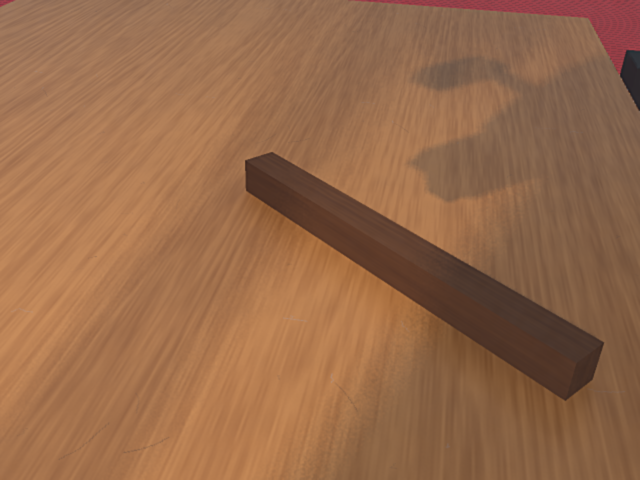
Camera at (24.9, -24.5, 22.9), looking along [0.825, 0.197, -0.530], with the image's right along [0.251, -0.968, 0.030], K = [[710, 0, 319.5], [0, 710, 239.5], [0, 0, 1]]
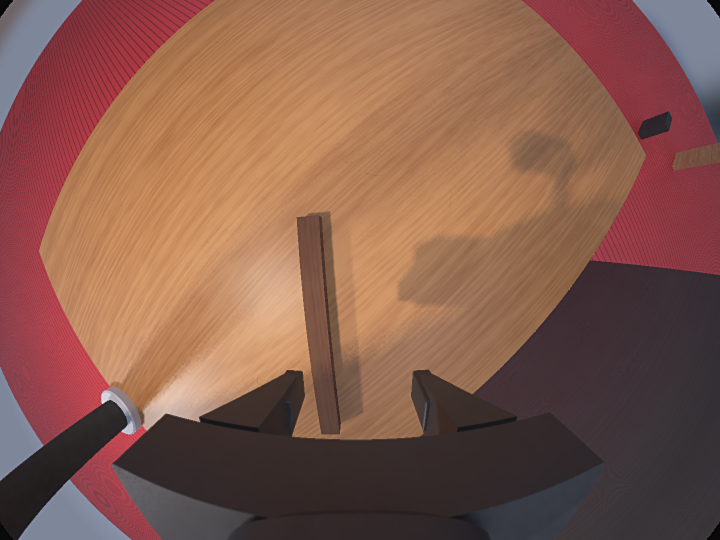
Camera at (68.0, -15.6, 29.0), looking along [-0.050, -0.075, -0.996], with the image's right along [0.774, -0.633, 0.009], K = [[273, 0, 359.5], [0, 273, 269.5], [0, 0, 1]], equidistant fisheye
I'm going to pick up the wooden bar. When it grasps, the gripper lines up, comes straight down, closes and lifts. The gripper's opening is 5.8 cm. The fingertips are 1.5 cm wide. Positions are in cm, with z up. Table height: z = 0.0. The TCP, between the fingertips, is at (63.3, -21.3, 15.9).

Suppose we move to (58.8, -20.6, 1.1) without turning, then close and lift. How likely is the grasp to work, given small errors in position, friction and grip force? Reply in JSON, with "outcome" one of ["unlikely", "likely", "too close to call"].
{"outcome": "likely"}

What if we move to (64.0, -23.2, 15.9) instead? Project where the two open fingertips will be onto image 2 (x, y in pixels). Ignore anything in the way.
(335, 400) and (439, 396)
